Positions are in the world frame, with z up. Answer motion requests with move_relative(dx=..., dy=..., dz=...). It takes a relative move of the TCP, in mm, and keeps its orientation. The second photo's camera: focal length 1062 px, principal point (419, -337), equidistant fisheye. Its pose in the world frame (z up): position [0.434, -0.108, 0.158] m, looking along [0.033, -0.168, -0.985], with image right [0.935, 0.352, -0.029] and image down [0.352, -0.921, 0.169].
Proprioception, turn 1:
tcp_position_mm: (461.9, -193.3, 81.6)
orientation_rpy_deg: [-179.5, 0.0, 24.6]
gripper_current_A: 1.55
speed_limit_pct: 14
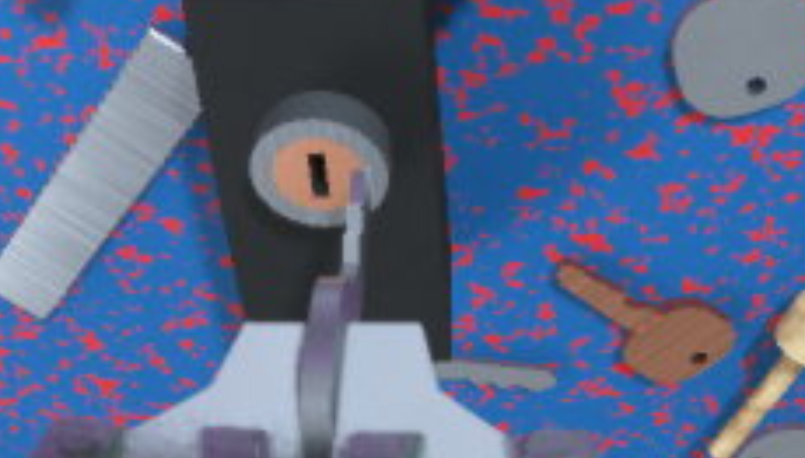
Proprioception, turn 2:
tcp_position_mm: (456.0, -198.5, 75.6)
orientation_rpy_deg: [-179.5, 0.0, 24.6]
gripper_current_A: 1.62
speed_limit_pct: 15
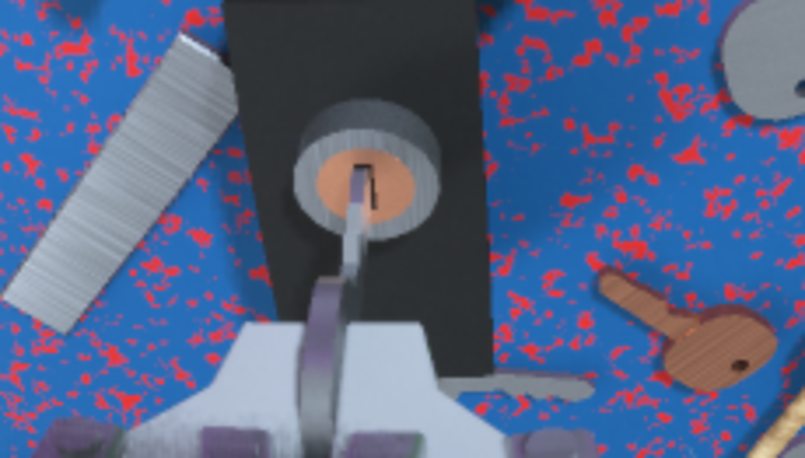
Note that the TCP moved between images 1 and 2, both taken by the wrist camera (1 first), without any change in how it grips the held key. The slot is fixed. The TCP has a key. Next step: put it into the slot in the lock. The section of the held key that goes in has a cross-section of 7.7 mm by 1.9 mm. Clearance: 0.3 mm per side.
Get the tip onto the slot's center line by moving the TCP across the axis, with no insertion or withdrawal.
move_relative(dx=1.3, dy=-2.8, dz=0.0)
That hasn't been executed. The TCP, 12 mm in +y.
move_relative(dx=0.0, dy=12.0, dz=0.0)
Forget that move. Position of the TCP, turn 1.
(461.9, -193.3, 81.6)
